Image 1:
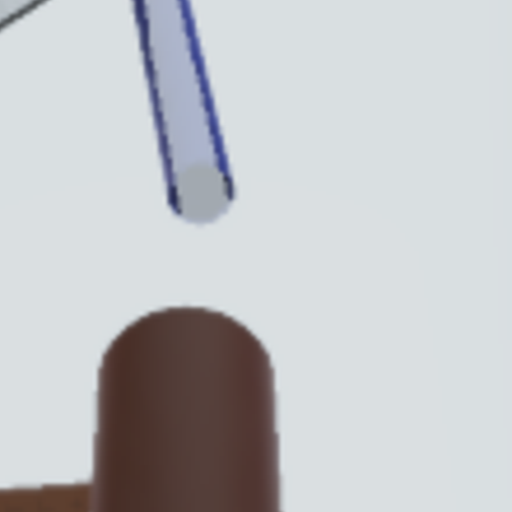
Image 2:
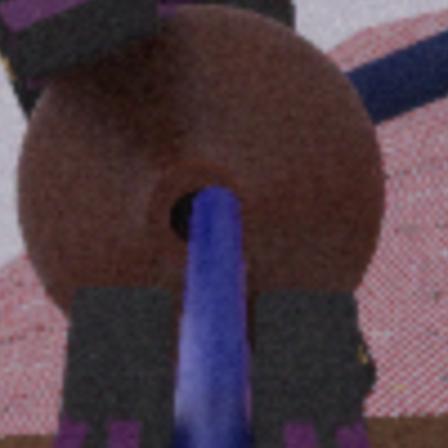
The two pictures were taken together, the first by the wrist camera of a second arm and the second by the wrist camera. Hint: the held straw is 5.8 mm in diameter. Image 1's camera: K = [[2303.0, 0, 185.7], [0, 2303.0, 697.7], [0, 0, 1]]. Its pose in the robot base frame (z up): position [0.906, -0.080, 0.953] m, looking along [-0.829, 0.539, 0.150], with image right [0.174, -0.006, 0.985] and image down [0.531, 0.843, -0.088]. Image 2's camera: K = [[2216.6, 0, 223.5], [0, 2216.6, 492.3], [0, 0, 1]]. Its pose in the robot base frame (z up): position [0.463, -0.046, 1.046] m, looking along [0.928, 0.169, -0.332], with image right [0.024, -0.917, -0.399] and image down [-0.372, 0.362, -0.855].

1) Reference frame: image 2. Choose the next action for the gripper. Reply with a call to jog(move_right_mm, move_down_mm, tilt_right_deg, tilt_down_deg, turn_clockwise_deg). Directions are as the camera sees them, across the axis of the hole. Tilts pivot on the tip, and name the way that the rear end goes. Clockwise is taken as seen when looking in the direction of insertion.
jog(-2.6, 2.4, 0, -5, 0)
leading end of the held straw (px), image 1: (200, 193)
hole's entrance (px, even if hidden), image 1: (186, 385)
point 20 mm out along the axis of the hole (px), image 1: (186, 260)
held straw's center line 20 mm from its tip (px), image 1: (181, 101)
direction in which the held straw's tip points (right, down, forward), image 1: [0.08, 0.59, -0.80]
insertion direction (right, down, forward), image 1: [0.00, 0.62, -0.78]
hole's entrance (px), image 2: (196, 218)
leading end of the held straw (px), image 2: (216, 210)
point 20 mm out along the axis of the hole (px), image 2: (195, 228)
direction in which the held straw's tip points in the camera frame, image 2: [0.00, -0.27, 0.96]
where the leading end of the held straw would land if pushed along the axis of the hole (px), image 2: (216, 200)
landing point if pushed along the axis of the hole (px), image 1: (202, 346)
